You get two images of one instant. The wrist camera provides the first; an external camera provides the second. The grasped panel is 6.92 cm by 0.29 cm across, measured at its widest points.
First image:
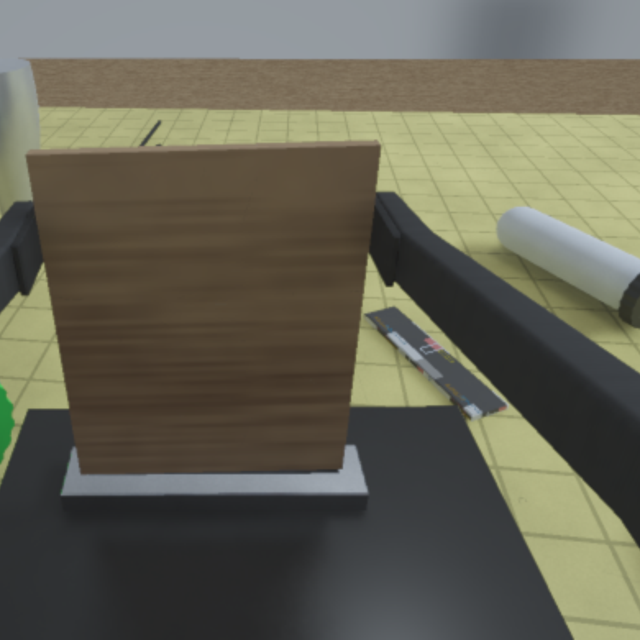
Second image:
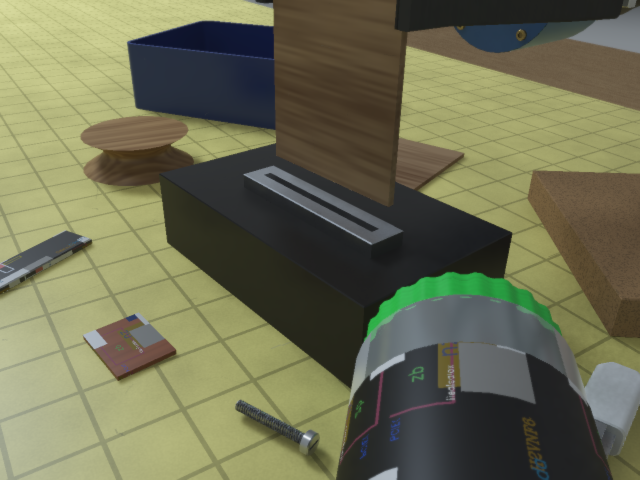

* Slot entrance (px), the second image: [316, 199]
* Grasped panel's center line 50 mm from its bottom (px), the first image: [207, 313]
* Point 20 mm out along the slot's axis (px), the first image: [211, 416]
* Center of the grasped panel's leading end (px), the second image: [329, 178]
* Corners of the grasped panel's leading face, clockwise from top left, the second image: [276, 155], [281, 154], [393, 205], [387, 207]
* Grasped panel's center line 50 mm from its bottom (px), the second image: [332, 56]
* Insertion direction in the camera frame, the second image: [-0.02, 0.87, 0.49]
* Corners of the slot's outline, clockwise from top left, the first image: [90, 463], [337, 462], [339, 473], [88, 474]
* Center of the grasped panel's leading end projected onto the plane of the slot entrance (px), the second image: [329, 195]
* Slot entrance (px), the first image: [213, 468]
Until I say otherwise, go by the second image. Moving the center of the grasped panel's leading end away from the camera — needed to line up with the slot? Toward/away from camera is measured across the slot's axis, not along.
No
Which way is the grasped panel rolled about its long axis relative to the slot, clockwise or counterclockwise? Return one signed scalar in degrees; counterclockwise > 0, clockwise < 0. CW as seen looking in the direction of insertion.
1
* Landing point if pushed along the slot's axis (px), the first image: [211, 488]
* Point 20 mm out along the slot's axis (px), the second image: [317, 154]
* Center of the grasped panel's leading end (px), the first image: [211, 468]
